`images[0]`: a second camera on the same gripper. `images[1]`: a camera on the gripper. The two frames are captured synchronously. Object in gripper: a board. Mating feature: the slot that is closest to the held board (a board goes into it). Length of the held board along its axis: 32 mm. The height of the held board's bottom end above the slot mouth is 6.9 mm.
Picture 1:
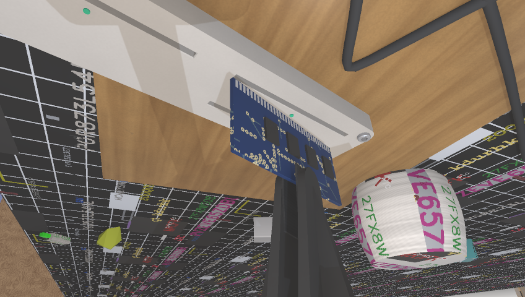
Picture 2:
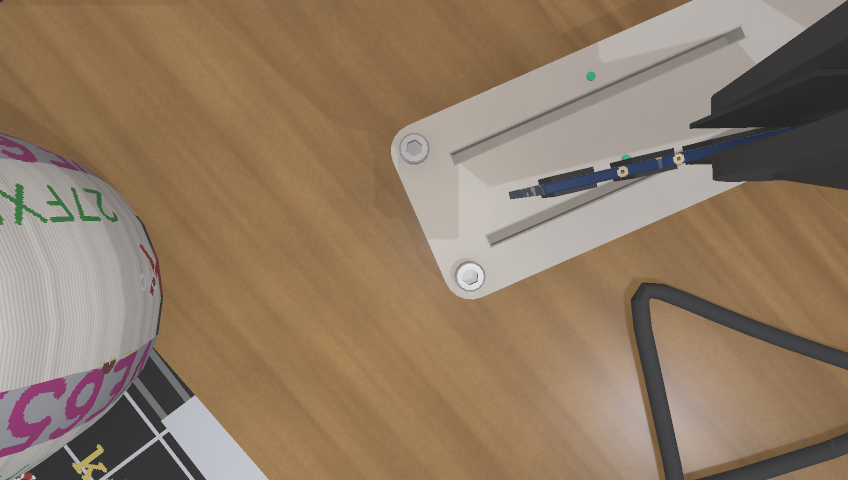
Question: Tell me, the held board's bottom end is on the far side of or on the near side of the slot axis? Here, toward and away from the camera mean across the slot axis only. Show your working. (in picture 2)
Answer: Picture 2: leading end at (671, 158), slot at (634, 177)
Picture 1: leading end at (288, 119), slot at (298, 110)
Let g be the gap along the axis, d the offset away from picture 2's camera, and s the offset downward in picture 2
s ≈ -1.9 mm
In picture 2 it looks 7.9 mm out along the axis: 0.4 g + 0.92 d + 0.02 s = 7.9
In picture 1 it looks 3.2 mm out along the axis: 0.79 g - 0.51 d - 0.34 s = 3.2
Solving: g = 6.9 mm, d = 5.6 mm
Answer: far side

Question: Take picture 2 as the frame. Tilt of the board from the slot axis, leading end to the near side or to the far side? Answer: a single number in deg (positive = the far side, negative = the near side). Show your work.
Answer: If it were straight, the board would be seen about 28° from end-on
It's seen about 27° from end-on
Its tail end leans 28 - 27 = 1° to the near side, so its leading end points to the far side
Answer: 1

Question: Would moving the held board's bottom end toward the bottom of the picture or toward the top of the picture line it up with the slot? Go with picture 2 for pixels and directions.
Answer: down

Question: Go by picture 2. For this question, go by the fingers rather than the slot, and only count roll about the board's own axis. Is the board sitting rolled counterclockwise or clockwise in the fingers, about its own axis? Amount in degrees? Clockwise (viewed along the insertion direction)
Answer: counterclockwise, 12 deg

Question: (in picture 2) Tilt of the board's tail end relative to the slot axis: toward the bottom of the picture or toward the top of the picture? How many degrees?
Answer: down, 2 deg

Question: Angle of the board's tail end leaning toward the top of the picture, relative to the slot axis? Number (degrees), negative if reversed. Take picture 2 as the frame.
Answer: -2

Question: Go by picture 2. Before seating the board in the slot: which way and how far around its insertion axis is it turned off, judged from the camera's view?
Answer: clockwise 11°

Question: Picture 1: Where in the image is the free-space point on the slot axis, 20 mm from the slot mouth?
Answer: (302, 147)

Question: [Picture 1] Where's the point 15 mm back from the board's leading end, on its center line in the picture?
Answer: (292, 147)

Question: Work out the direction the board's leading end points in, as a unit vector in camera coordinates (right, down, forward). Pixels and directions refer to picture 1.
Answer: [-0.06, -0.85, 0.53]

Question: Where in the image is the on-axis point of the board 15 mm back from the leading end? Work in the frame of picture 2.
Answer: (712, 149)

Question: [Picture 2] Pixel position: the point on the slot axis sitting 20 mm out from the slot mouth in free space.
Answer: (680, 165)

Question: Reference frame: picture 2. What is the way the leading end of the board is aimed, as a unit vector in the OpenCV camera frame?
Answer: [0.00, -0.06, 1.00]

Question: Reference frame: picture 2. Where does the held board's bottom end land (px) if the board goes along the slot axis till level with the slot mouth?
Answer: (656, 162)

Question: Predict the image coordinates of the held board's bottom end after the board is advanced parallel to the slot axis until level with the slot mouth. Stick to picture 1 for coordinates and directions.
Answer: (287, 106)

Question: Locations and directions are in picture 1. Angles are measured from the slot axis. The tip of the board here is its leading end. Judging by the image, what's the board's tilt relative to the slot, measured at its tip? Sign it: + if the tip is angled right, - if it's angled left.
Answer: -2°

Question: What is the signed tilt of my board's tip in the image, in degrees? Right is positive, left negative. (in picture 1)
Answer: -2°
